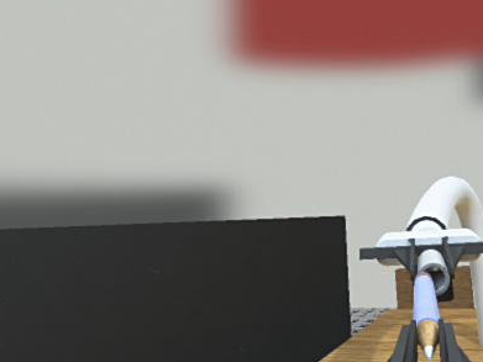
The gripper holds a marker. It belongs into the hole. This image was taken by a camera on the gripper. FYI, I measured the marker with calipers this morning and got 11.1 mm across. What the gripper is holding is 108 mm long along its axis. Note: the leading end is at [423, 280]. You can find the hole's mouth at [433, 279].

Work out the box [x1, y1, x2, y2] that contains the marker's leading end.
[415, 273, 430, 288]
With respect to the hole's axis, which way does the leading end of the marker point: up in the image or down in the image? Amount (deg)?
Down, 1 degree
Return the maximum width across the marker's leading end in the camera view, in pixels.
15 px
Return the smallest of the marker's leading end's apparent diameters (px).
15 px
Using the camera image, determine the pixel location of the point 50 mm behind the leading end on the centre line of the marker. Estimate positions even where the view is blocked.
[425, 304]
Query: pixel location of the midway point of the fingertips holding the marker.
[428, 337]
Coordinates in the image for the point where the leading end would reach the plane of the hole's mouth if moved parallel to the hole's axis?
[423, 278]
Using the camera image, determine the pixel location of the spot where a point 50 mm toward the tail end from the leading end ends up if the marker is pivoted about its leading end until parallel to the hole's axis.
[424, 306]
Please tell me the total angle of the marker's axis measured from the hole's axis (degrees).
1 degree
